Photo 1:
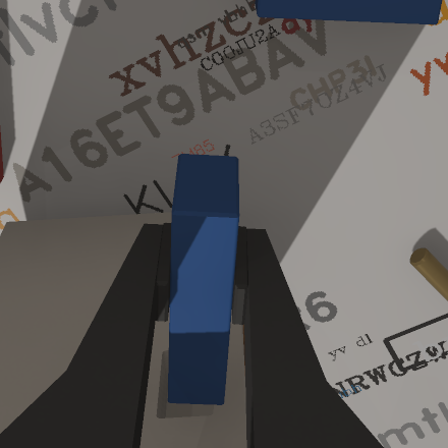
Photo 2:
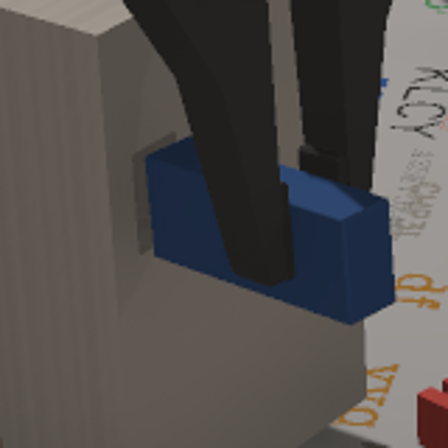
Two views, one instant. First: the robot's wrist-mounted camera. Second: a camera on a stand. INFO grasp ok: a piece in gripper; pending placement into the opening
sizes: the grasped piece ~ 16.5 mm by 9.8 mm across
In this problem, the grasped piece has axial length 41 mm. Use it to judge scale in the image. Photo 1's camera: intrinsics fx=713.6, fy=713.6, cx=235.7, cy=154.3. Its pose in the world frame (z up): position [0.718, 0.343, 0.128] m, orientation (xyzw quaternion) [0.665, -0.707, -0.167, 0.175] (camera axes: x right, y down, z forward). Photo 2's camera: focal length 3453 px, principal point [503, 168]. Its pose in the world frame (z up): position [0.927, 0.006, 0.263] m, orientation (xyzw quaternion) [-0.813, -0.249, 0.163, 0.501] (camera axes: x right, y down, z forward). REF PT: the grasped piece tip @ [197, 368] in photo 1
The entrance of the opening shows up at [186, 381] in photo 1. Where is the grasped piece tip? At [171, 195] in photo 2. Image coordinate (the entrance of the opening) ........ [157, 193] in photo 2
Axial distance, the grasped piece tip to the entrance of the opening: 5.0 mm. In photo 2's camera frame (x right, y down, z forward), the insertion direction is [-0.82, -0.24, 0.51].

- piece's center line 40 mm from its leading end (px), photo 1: [207, 186]
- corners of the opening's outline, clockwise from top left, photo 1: [162, 350], [213, 347], [213, 415], [156, 418]
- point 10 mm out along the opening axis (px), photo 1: [181, 340]
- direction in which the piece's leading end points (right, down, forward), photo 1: [-0.06, 0.85, 0.52]
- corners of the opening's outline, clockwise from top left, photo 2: [131, 155], [175, 129], [182, 230], [139, 256]
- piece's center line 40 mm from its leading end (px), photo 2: [366, 261]
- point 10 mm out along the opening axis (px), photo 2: [209, 209]
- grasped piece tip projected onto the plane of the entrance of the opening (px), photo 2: [145, 187]
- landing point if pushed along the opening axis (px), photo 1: [199, 388]
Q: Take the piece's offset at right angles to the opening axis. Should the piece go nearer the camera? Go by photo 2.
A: No
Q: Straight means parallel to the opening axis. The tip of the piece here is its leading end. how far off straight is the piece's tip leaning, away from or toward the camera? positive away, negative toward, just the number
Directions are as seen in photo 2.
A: +8°
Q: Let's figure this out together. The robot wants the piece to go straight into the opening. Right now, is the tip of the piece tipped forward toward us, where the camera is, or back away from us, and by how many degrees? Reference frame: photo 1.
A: Back away from us, 4 degrees.
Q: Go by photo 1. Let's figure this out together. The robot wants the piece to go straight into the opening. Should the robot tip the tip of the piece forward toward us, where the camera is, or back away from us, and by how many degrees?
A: Forward toward us, 4 degrees.
